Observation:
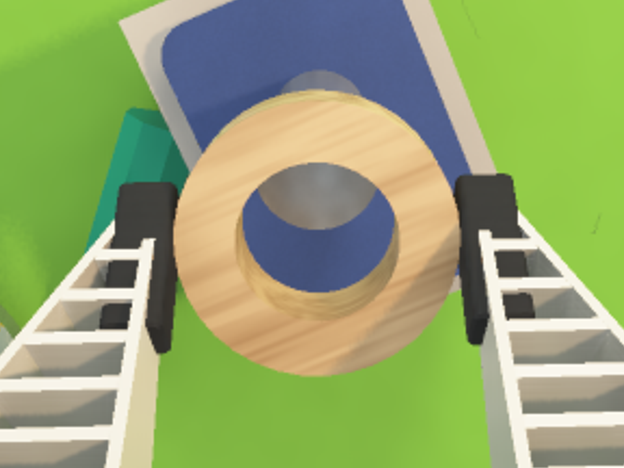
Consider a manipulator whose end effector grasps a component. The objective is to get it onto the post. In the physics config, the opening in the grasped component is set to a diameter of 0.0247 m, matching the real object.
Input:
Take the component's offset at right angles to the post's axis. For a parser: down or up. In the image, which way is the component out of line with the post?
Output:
down
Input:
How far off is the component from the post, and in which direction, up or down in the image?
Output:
6.7 mm down
